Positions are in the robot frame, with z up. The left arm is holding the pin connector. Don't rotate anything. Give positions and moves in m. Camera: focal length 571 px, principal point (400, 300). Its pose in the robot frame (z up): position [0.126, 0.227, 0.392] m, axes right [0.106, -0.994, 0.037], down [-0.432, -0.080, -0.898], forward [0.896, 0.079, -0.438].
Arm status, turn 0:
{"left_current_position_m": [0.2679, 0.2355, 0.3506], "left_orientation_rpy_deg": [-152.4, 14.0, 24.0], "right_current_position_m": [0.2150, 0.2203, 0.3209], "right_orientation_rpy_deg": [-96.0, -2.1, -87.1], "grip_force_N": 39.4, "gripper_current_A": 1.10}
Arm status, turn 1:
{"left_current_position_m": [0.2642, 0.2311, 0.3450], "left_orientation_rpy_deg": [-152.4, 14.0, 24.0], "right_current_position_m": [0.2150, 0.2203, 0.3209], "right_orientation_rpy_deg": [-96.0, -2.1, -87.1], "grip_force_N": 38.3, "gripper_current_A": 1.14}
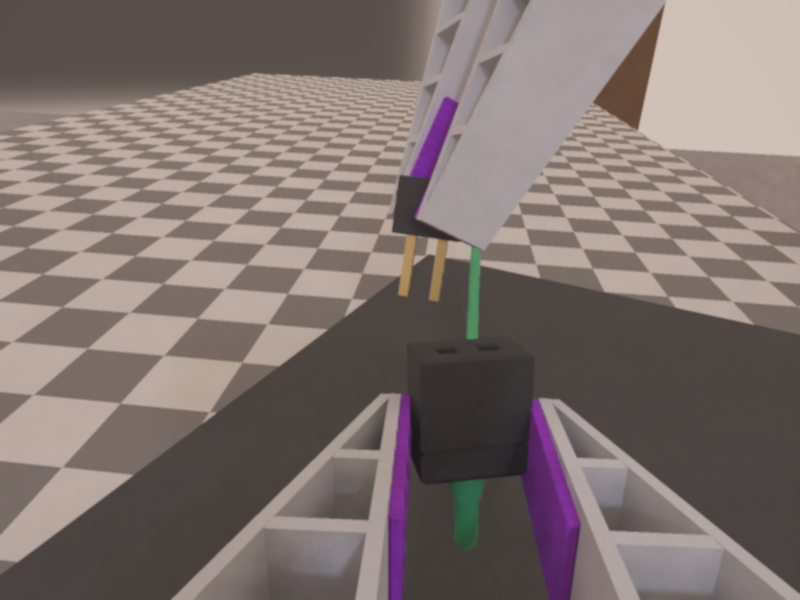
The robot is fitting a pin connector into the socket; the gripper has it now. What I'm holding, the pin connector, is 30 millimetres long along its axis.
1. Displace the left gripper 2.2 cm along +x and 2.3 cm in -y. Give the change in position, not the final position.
[0.0220, -0.0230, 0.0000]
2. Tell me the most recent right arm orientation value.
[-96.0, -2.1, -87.1]
